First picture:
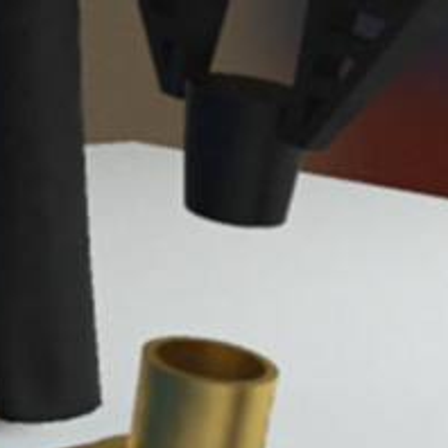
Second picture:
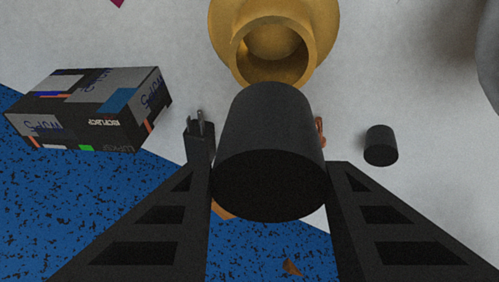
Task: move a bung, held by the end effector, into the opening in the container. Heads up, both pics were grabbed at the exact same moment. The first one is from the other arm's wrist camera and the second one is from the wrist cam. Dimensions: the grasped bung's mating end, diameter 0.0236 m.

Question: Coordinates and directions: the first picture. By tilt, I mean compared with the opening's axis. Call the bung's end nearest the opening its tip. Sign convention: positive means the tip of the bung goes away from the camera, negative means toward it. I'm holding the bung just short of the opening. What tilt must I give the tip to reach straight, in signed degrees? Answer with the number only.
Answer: -4
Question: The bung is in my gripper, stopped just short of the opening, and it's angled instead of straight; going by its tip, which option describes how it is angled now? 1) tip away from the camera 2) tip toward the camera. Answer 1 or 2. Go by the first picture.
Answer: 1
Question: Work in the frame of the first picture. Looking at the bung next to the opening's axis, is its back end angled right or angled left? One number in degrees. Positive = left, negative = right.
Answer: 2
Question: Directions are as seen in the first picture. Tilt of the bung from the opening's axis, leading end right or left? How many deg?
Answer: right, 2 degrees
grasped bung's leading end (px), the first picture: [235, 211]
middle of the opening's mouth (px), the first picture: [211, 360]
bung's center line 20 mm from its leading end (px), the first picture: [248, 111]
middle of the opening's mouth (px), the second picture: [272, 59]
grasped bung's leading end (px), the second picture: [270, 114]
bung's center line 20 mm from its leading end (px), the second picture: [268, 174]
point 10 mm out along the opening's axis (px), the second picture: [271, 74]
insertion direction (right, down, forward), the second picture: [0.07, -0.63, 0.78]
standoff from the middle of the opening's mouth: 32.0 mm
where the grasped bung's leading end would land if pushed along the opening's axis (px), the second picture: [271, 59]
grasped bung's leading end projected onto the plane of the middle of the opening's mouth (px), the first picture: [210, 359]
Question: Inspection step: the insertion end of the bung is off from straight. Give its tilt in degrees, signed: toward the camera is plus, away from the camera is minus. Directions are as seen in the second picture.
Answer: 5°
